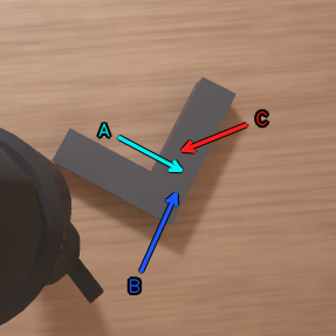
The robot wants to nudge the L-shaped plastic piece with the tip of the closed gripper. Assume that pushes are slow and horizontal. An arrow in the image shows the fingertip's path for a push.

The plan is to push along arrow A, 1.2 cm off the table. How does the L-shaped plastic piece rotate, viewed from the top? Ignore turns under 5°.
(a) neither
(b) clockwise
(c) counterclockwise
a
